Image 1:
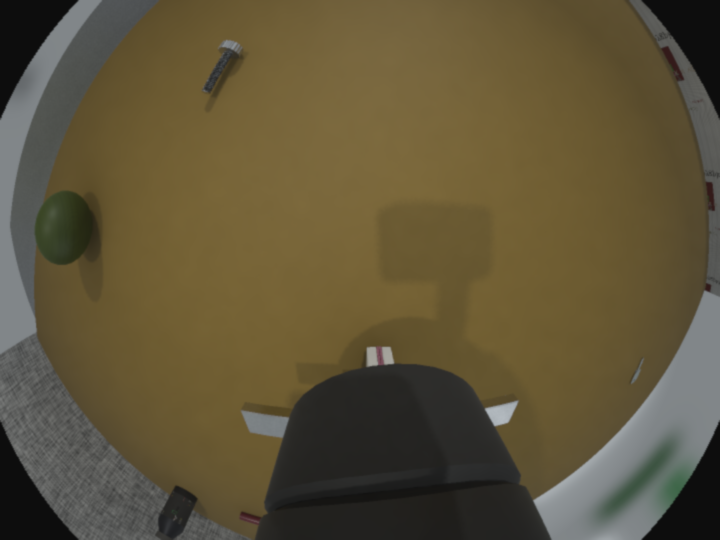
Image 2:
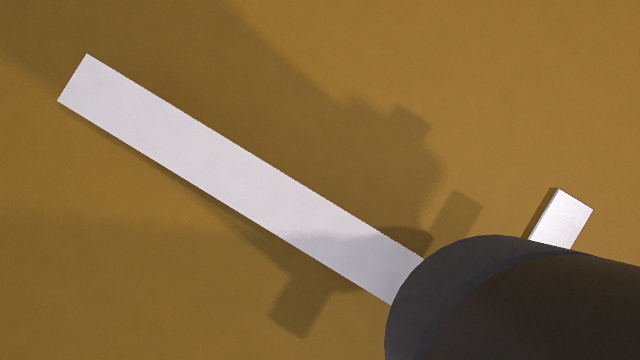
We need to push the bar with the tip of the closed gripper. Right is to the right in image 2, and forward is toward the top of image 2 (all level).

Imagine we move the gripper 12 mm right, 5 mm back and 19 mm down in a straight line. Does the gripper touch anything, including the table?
Yes
